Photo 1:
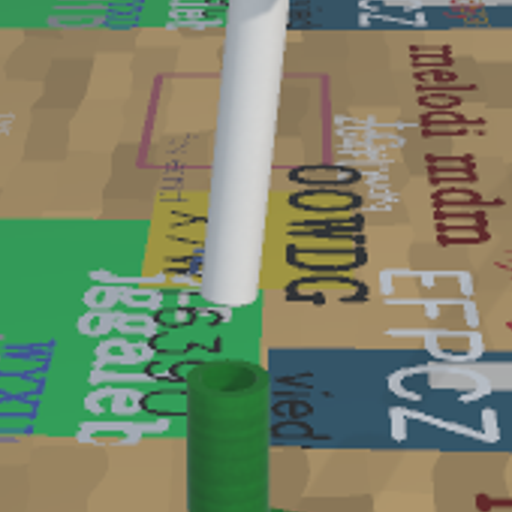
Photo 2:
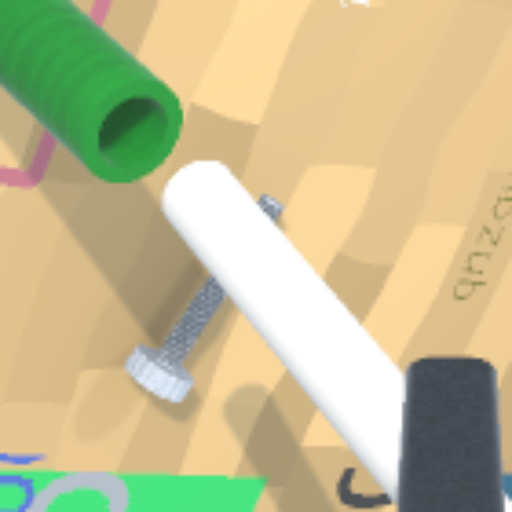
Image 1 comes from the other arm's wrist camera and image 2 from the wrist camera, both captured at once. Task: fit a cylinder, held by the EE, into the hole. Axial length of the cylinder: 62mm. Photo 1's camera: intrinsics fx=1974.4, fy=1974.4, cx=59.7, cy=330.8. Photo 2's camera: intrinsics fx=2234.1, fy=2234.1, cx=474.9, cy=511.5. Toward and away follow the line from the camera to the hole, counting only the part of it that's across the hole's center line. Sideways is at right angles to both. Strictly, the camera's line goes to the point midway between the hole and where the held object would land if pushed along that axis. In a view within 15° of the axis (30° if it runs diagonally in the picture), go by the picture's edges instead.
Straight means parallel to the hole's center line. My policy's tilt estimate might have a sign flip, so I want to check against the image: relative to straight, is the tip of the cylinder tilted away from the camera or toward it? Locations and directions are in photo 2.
The tip is tilted away from the camera.
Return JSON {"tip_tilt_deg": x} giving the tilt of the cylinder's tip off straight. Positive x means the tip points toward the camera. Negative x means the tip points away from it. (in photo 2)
{"tip_tilt_deg": -3.5}
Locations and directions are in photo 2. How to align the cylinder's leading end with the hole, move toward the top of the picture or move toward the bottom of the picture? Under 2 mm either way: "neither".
neither
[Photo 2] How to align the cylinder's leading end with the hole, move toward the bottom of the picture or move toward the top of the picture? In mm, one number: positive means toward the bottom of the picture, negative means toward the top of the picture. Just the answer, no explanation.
-0.1
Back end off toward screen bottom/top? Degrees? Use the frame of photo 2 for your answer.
Toward screen bottom, 5.3°
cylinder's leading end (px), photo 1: (228, 296)
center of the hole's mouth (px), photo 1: (228, 377)
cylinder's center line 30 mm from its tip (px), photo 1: (257, 13)
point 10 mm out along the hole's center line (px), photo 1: (227, 292)
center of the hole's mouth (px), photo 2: (132, 132)
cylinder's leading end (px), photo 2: (196, 192)
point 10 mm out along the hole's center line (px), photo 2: (201, 195)
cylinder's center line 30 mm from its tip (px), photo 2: (389, 426)
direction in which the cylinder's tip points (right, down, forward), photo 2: [-0.51, -0.61, 0.61]
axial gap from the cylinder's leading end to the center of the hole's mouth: 9.4 mm
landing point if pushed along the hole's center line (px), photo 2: (132, 133)
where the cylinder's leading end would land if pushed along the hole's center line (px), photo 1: (228, 377)
